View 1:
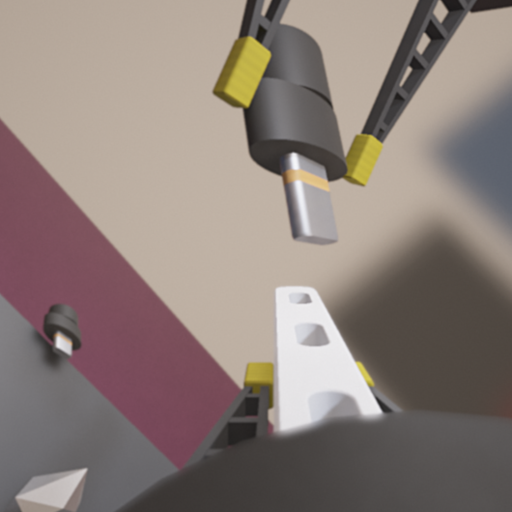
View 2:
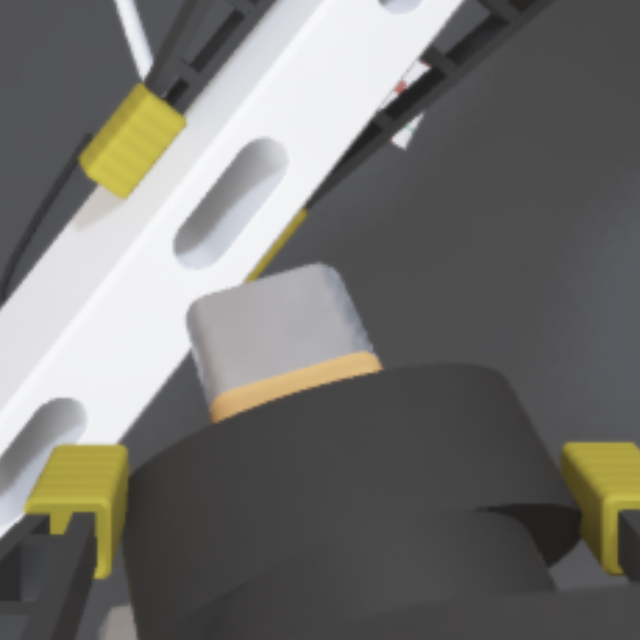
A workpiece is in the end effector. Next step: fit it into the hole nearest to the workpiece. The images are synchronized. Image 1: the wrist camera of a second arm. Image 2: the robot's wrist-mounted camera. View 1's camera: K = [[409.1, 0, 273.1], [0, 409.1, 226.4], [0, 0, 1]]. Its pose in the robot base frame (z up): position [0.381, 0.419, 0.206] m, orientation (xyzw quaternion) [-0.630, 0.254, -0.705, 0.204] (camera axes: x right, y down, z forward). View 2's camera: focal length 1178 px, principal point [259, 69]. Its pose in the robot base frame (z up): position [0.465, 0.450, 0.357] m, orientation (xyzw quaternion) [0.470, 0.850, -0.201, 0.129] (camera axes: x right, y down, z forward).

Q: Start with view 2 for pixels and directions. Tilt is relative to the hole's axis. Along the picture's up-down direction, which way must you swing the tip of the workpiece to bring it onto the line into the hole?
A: Downward

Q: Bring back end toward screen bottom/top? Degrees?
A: Toward screen top, 18°

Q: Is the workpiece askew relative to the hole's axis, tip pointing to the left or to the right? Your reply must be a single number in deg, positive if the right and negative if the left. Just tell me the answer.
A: 4

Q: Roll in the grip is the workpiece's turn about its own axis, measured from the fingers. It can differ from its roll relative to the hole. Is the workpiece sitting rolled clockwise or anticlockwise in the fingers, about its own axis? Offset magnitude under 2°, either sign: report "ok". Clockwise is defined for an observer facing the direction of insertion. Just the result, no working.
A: anticlockwise

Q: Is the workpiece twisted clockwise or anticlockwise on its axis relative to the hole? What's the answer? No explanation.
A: clockwise

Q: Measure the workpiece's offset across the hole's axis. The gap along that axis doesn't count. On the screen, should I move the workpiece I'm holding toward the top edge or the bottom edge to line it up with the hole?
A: top

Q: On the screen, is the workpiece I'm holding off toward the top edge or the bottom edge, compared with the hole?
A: bottom
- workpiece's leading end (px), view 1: [316, 240]
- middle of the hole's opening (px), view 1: [310, 333]
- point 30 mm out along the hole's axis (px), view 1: [310, 222]
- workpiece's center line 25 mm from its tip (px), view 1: [302, 158]
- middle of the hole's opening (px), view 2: [232, 204]
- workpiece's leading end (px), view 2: [261, 295]
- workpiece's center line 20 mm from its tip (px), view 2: [307, 422]
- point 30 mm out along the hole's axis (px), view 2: [312, 291]
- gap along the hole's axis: 24.7 mm
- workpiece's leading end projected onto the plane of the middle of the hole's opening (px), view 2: [201, 222]
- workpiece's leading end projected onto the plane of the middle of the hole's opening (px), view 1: [316, 328]

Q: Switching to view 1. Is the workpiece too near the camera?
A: No

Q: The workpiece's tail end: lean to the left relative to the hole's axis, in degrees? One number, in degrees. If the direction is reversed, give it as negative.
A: 10
